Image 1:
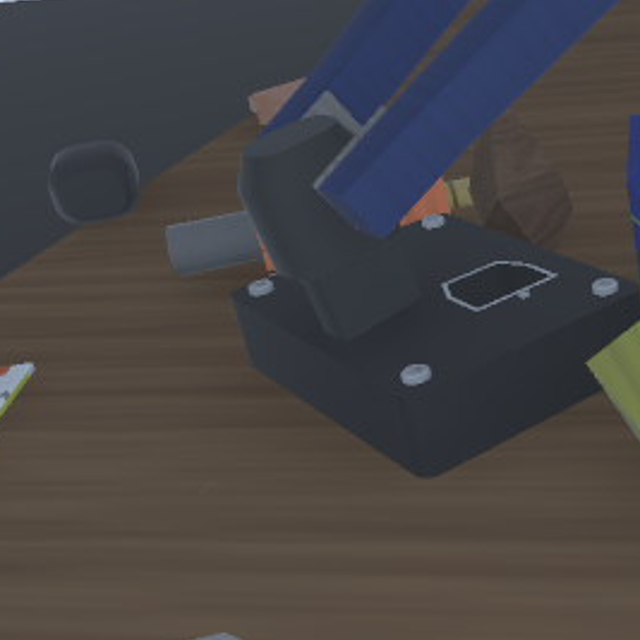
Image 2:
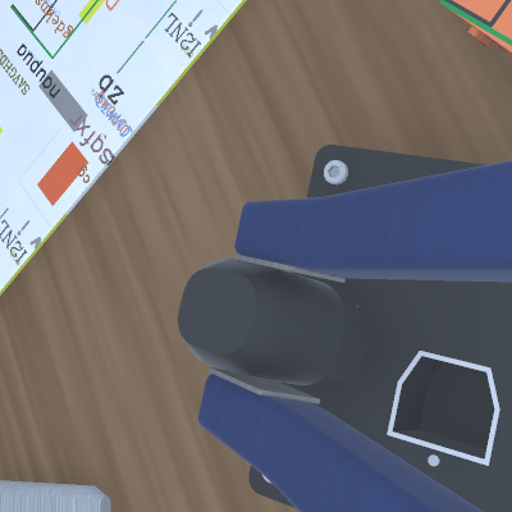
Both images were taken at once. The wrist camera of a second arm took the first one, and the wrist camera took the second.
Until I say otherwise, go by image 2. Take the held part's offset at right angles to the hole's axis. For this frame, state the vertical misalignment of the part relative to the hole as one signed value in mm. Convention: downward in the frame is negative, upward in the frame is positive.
+11 mm

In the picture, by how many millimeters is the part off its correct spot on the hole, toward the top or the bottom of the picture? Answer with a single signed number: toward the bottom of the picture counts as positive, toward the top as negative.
-11 mm

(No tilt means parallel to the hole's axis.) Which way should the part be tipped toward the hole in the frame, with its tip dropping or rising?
rising

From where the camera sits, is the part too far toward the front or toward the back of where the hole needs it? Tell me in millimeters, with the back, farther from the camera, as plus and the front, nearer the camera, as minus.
+22 mm

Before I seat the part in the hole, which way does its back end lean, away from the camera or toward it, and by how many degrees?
Away from the camera, by 7.6 degrees.

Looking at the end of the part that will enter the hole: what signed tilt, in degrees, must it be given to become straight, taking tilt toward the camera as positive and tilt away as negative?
-7.6°

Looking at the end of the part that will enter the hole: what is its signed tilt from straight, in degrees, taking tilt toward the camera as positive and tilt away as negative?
7.6°
